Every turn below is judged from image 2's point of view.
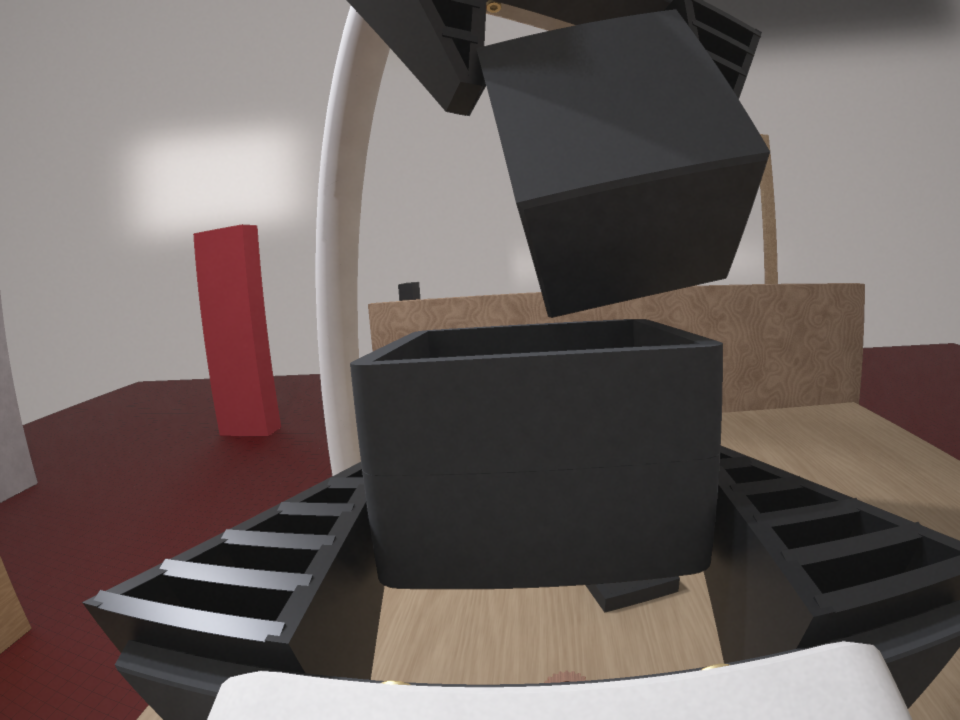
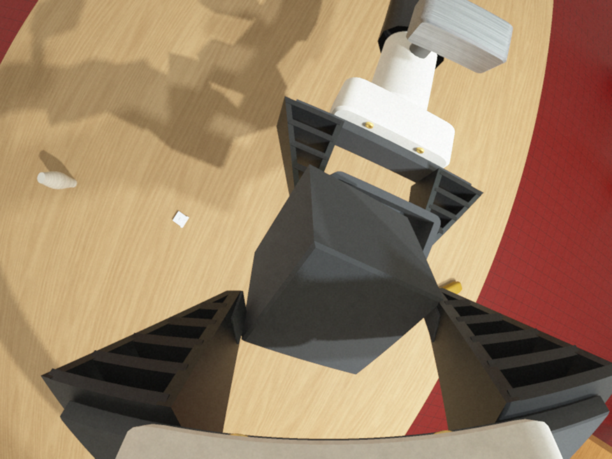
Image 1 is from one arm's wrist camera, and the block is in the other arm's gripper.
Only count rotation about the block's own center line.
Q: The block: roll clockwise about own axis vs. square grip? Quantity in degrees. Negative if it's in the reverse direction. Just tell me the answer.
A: +33
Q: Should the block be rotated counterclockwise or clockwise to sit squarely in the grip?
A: counterclockwise
